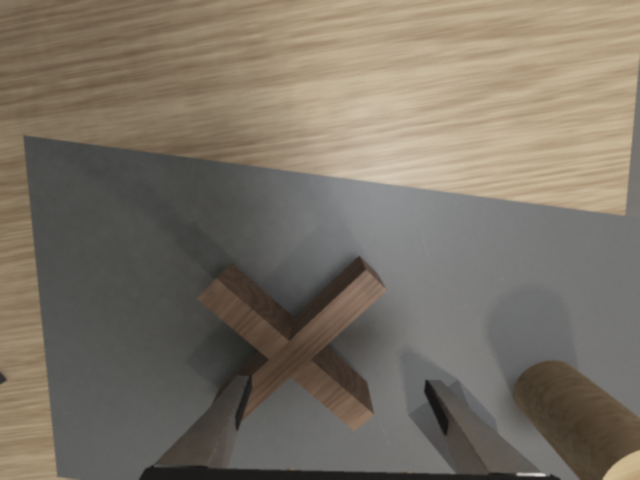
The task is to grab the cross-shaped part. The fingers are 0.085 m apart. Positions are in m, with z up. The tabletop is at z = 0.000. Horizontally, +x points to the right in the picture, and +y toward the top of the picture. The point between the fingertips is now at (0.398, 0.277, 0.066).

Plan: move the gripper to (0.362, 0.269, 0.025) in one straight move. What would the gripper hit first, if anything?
Nothing

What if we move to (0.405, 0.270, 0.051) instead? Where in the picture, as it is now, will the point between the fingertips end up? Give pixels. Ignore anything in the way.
(349, 374)

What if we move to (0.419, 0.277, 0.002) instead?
(362, 319)
